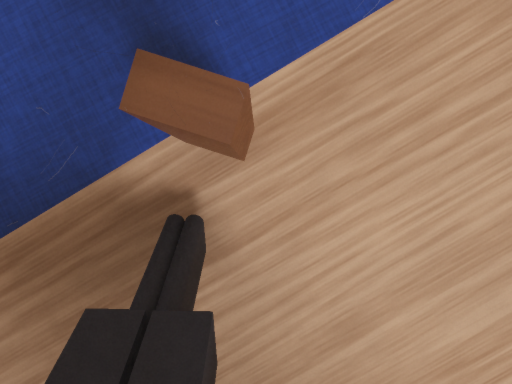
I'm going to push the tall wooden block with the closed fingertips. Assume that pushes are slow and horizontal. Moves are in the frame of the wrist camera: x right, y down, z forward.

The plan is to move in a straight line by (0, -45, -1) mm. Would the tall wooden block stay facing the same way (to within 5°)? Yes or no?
No

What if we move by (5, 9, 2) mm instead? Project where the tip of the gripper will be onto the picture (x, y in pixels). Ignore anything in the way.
(200, 253)
